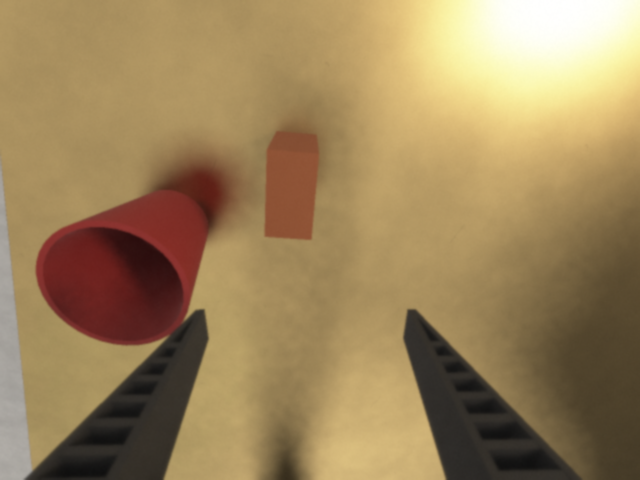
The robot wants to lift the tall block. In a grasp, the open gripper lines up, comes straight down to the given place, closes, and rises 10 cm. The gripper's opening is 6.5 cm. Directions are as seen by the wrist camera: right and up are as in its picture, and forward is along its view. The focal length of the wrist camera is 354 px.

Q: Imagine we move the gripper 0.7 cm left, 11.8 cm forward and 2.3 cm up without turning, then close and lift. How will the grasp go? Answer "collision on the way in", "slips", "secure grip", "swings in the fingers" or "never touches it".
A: never touches it

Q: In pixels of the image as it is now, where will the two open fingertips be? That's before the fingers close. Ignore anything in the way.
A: [254, 246] and [352, 247]

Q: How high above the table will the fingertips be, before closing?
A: 3.7 cm
